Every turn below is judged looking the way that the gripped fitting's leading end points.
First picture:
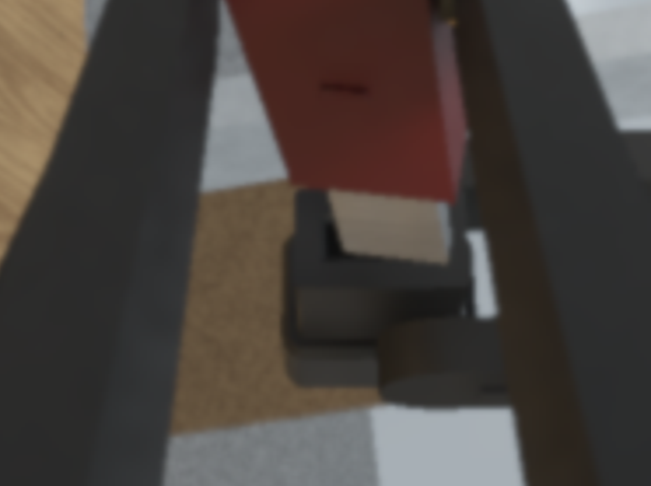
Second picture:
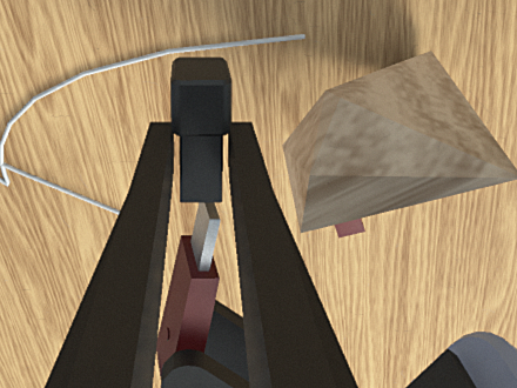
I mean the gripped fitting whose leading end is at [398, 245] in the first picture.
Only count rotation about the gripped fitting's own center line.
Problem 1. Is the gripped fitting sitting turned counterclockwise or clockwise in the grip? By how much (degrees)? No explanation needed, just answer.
12 degrees clockwise
